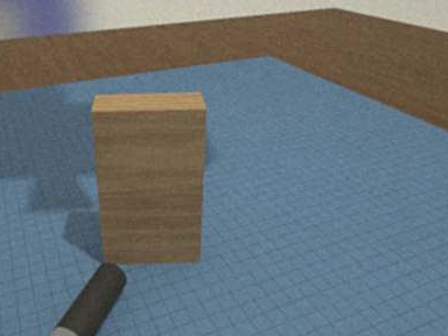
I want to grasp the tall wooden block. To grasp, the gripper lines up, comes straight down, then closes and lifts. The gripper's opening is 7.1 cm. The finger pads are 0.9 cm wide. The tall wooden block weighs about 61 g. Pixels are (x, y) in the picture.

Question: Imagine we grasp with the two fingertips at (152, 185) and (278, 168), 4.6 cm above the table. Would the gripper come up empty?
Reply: Yes.
